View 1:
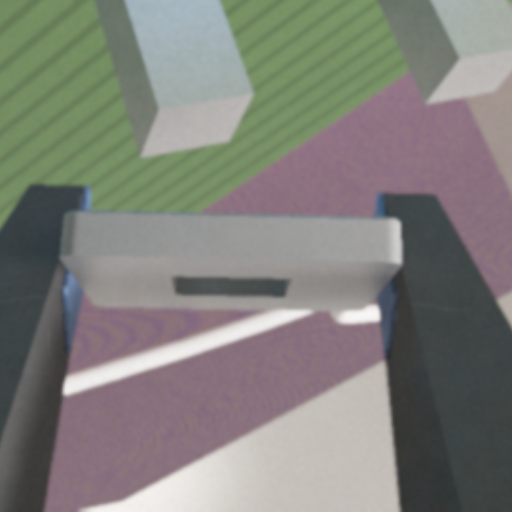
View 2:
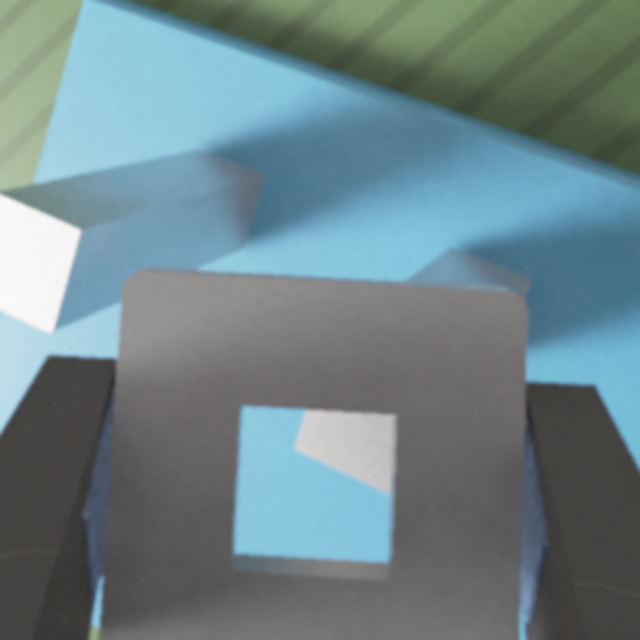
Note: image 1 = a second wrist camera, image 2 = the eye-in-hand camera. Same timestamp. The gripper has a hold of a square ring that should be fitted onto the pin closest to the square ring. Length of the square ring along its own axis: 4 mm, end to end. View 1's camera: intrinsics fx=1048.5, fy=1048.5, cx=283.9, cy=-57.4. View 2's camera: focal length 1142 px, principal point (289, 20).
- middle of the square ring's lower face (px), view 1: (232, 246)
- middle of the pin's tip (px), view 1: (196, 126)
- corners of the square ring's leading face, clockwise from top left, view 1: (62, 209), (402, 217), (362, 276), (98, 270)
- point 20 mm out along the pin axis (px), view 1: (248, 287)
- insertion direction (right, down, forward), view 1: [-0.33, -0.78, 0.53]
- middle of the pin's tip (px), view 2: (365, 418)
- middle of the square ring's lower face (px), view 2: (314, 478)
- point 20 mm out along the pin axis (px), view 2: (290, 497)
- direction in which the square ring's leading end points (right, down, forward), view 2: [0.02, 0.13, 0.99]
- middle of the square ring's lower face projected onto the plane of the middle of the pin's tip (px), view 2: (369, 420)
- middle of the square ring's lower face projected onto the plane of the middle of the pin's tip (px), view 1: (193, 126)
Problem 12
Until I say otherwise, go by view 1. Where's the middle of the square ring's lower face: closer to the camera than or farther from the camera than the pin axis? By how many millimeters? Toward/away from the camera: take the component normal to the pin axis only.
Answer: closer, 0.1 mm
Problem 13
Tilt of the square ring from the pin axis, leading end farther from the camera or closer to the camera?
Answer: closer
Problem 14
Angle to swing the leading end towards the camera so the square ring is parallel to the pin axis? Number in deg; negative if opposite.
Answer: -5.9
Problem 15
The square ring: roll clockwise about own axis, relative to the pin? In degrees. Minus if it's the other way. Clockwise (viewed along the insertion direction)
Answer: -15.8
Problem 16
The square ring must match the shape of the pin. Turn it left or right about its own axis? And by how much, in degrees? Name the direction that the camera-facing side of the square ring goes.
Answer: right, 15.8°
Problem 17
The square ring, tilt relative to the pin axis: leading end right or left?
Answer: right
